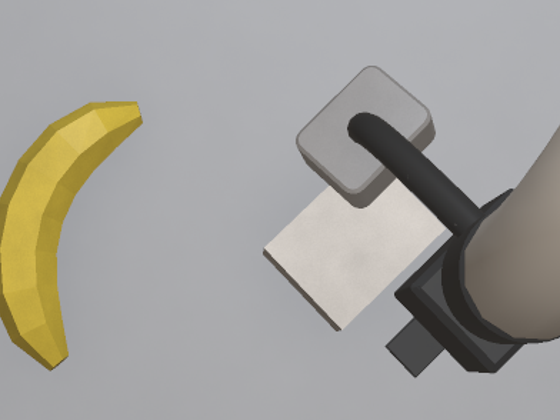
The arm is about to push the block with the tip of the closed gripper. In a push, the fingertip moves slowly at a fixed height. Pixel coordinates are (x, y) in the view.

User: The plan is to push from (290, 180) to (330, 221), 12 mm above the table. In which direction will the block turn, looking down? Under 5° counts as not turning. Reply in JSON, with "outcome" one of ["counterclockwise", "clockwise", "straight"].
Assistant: {"outcome": "straight"}
